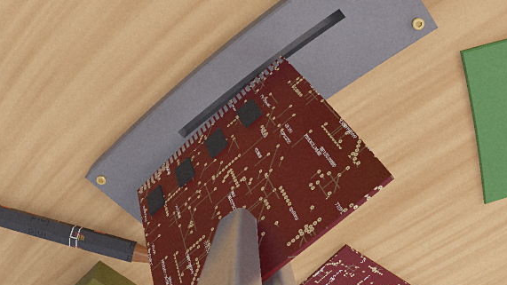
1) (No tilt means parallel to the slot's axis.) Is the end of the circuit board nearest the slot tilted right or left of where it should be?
left
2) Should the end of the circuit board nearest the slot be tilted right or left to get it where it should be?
right
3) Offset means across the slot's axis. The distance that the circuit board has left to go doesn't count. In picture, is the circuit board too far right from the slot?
No
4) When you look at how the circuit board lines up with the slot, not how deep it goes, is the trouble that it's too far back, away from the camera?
Yes
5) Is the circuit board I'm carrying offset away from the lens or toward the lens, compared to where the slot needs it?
It's offset away from the lens.
